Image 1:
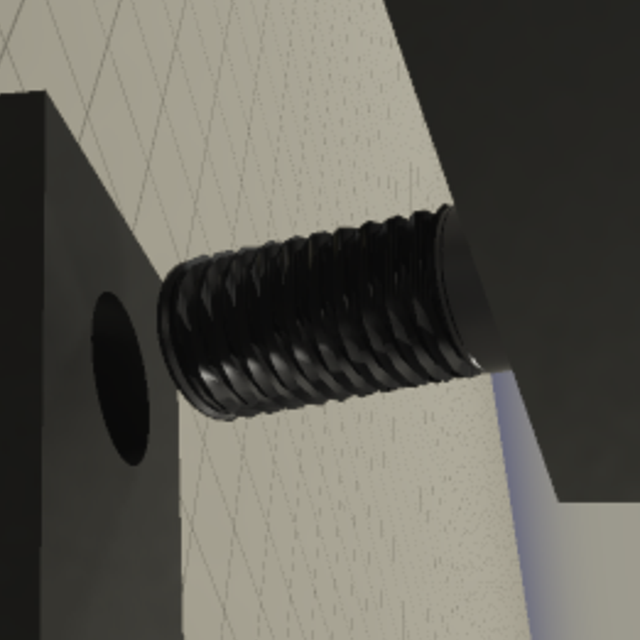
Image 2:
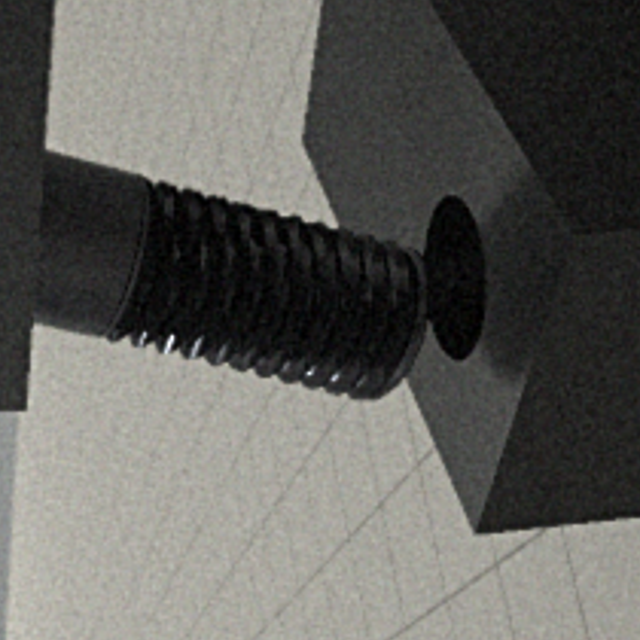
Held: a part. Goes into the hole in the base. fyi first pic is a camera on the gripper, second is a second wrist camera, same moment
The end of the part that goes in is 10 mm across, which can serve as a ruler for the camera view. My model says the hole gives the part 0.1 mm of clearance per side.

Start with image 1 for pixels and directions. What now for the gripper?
Swing the part's rear end 4° down in the image and 20° farther from the camera, pivoting on its tip. Shift the part 1.7 mm down in the image and 2.1 mm closer to the camera. Then slide it straight in.
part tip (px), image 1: (203, 341)
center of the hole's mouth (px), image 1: (122, 379)
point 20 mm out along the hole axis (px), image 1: (461, 345)
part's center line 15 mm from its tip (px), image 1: (428, 298)
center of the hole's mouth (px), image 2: (453, 278)
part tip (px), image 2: (390, 325)
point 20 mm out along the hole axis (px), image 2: (134, 309)
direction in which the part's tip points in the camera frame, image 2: [0.95, 0.19, 0.24]
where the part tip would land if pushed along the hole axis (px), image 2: (463, 318)
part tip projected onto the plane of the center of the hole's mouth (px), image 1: (127, 349)
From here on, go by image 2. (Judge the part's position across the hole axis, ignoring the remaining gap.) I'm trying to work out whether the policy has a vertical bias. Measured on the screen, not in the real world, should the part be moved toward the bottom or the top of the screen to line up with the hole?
Top
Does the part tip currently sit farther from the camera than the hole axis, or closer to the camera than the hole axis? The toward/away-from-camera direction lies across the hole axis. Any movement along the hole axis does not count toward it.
closer
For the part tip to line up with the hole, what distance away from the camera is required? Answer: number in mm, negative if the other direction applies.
1.2
